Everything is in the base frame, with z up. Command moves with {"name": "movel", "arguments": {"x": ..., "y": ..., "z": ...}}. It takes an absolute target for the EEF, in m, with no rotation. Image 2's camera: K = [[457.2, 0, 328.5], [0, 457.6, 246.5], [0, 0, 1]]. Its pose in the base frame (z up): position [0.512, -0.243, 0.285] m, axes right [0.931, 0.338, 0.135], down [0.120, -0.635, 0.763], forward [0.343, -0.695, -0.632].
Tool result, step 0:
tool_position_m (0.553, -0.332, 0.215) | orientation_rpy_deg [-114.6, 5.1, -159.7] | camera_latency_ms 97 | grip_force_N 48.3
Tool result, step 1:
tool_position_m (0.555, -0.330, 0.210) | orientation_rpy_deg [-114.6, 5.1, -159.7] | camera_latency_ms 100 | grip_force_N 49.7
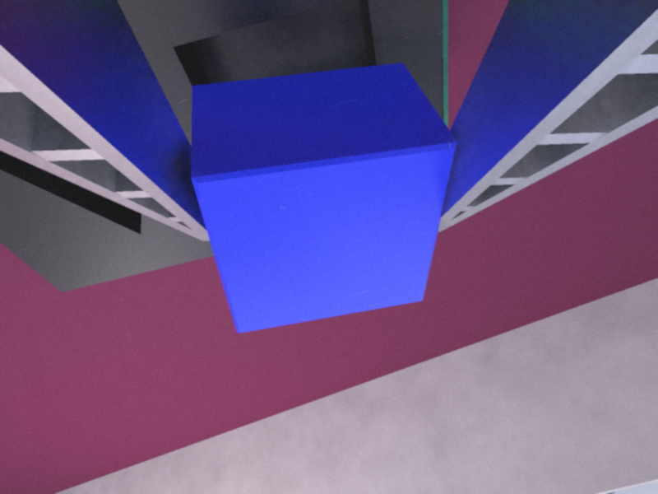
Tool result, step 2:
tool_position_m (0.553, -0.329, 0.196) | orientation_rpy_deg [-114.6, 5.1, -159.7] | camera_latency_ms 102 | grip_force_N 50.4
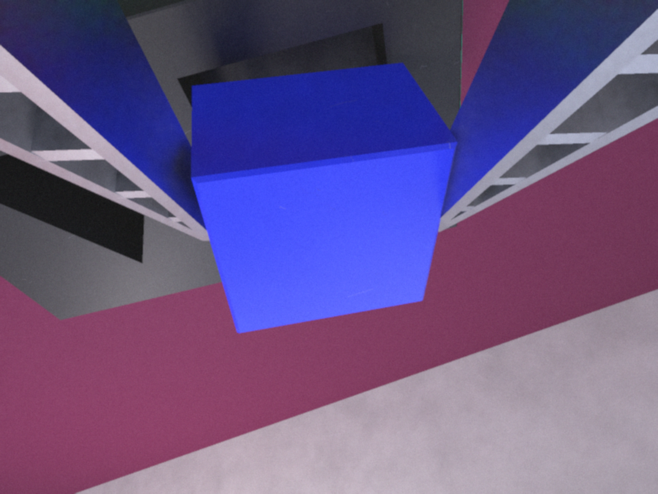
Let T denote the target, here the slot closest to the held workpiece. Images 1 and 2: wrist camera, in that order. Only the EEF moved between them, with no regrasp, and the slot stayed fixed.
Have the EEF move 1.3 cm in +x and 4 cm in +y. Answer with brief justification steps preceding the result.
Now at (0.553, -0.329, 0.196)
Move by (0.013, 0.040, 0.000)
x: 0.553 + 0.013 = 0.566
y: -0.329 + 0.040 = -0.289
z: 0.196 + 0.000 = 0.196
Answer: {"name": "movel", "arguments": {"x": 0.566, "y": -0.289, "z": 0.196}}
